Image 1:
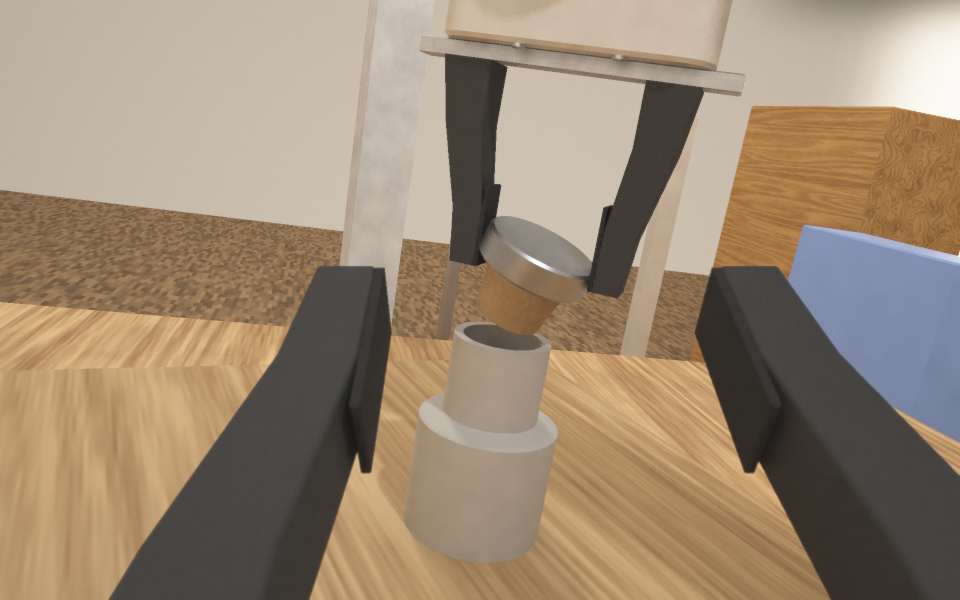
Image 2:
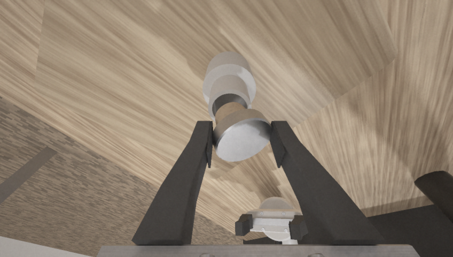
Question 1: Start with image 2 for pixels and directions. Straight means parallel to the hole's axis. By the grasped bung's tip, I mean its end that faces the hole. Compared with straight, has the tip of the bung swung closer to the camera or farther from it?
closer
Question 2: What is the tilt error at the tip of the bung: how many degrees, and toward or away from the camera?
6° toward the camera
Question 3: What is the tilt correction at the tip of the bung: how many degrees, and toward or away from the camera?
6° away from the camera
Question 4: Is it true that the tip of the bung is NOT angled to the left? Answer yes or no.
no
